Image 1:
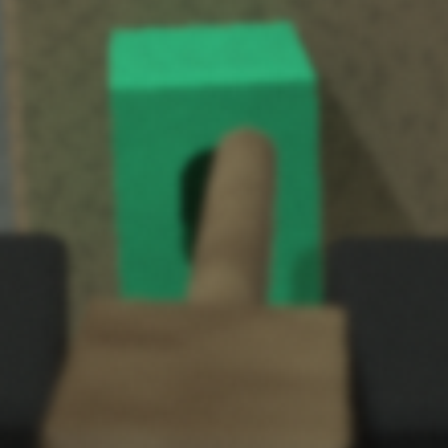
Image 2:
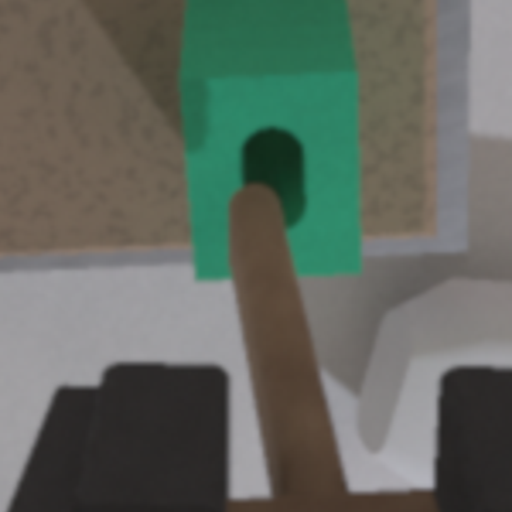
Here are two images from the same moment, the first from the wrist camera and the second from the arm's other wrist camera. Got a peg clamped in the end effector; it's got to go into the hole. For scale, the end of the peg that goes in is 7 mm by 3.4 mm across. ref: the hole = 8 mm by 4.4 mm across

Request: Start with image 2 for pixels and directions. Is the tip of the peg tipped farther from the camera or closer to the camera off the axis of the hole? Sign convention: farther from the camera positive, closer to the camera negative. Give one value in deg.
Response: 0
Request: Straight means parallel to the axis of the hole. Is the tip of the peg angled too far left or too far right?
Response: Too far left
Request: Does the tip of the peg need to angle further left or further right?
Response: Further right
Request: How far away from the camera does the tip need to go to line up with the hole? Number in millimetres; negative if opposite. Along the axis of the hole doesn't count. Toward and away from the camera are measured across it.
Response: -2.3
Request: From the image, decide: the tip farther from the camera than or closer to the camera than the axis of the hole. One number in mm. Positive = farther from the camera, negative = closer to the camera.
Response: 2.3
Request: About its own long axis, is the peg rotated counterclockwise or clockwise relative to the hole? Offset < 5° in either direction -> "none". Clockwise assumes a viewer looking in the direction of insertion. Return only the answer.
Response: none
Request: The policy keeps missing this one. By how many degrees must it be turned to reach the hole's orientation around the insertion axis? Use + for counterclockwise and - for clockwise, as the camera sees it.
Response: 3°
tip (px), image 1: (245, 189)
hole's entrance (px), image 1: (217, 214)
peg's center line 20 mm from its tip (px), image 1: (230, 298)
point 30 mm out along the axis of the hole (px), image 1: (249, 397)
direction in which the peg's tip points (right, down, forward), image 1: [0.09, -0.22, 0.97]
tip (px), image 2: (253, 231)
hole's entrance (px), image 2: (273, 180)
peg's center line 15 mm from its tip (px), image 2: (278, 349)
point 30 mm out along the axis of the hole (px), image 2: (281, 434)
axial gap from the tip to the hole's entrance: 3.1 mm
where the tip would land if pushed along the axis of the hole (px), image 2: (253, 210)
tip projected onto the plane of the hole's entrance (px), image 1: (242, 175)
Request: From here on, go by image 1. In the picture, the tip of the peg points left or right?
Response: right
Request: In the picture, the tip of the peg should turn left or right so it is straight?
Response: left
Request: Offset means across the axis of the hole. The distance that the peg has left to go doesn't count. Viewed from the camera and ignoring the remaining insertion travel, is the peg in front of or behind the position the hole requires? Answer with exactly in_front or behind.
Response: in_front
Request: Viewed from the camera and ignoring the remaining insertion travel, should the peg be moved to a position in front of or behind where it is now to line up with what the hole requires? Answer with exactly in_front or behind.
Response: behind
